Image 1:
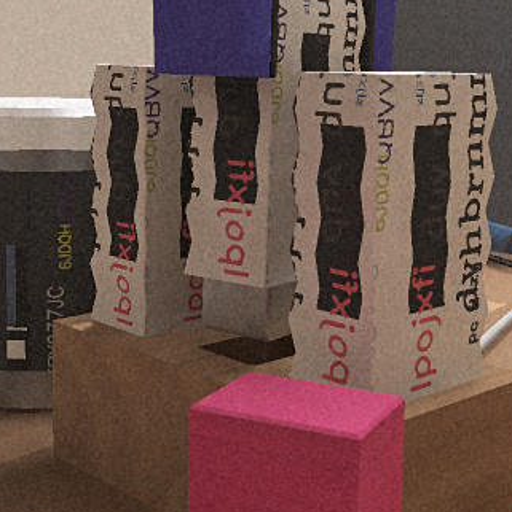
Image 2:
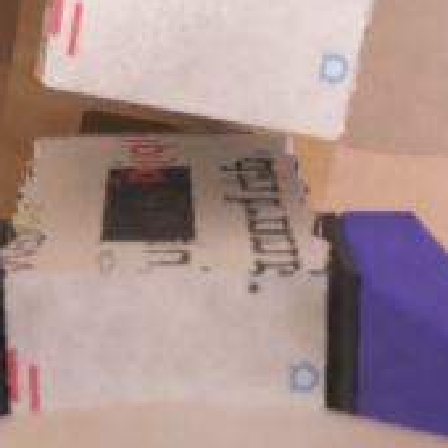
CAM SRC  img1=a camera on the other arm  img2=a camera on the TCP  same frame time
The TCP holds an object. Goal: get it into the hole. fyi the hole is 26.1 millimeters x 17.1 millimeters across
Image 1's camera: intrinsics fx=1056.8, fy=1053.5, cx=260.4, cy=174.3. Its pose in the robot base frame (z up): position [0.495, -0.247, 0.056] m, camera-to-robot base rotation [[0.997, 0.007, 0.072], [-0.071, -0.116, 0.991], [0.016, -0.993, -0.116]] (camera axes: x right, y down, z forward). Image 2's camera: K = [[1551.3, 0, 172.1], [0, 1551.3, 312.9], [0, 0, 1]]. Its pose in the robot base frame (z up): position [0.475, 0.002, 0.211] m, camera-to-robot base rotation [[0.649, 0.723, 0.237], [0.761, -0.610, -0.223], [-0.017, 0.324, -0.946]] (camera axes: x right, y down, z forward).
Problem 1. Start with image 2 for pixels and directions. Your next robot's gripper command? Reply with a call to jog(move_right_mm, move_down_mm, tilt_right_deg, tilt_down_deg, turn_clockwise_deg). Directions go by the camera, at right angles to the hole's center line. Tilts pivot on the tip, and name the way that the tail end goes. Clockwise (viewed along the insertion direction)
jog(-0.1, 0.3, -2, 0, 11)

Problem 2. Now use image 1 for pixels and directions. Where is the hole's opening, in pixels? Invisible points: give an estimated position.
(271, 344)

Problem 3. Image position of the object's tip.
(270, 323)

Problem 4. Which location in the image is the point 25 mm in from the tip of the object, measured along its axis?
(275, 202)

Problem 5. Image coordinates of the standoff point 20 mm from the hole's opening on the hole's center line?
(273, 248)

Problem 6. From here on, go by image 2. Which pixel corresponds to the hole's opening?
(164, 182)

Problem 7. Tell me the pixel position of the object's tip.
(163, 188)

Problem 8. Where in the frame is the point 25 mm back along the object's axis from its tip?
(164, 239)

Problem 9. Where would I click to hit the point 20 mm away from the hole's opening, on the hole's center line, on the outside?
(160, 220)

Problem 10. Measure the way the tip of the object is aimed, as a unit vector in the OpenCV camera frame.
[-0.01, -0.33, 0.95]

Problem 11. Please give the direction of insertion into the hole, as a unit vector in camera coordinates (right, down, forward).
[0.02, -0.32, 0.95]

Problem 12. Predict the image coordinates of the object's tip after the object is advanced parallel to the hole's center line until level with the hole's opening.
(164, 181)

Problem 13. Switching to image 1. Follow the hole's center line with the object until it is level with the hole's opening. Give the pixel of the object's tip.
(270, 344)

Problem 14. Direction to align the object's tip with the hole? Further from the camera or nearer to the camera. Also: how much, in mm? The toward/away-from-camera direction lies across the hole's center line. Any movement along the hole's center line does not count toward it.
0 mm
